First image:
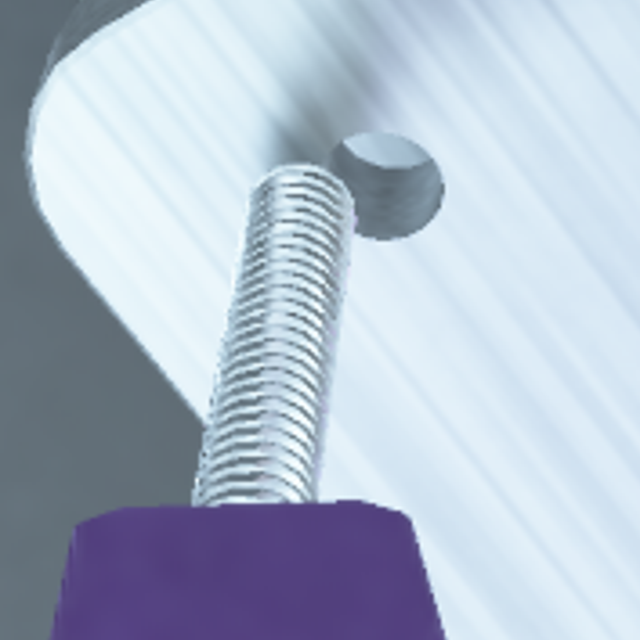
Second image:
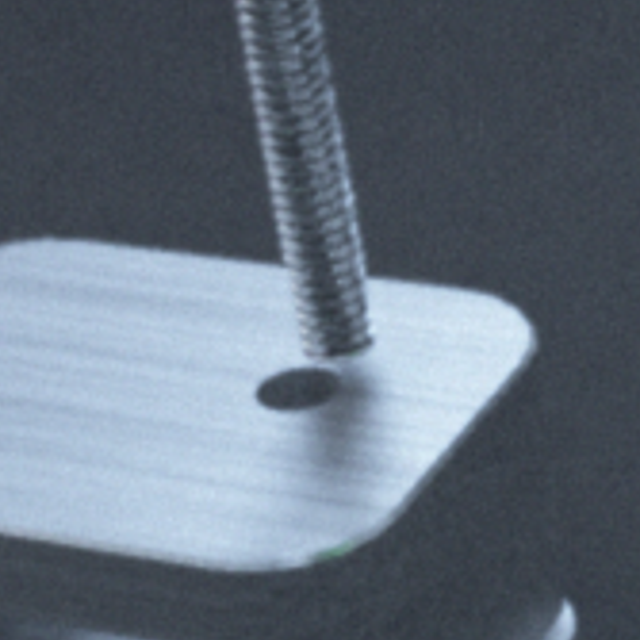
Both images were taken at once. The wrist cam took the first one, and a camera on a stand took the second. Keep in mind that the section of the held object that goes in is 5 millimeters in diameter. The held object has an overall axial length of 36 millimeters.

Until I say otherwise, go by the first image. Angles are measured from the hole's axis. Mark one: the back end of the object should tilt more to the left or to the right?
left

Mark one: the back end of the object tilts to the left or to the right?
right

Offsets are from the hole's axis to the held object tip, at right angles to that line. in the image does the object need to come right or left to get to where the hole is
right

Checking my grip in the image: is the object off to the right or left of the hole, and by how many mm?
Left, 3 mm

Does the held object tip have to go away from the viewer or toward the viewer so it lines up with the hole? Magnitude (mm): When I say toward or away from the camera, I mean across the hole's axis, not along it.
toward, 1 mm

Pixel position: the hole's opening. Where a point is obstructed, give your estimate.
(380, 186)

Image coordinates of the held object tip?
(301, 207)

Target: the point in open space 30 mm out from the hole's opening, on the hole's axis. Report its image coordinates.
(310, 588)

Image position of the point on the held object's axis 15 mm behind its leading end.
(272, 394)

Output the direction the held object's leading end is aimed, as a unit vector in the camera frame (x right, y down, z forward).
[0.12, -0.44, 0.89]

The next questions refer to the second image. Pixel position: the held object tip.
(339, 346)

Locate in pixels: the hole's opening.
(298, 388)

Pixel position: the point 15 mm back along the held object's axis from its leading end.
(301, 139)

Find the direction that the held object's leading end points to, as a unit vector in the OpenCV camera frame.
[0.13, 0.90, 0.42]

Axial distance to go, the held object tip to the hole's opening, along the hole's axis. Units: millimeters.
2 mm

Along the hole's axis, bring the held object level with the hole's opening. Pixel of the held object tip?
(343, 369)

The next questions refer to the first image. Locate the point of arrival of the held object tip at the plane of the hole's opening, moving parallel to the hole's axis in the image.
(305, 188)

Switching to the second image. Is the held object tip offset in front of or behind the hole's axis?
behind

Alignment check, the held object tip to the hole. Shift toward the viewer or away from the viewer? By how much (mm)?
toward, 2 mm
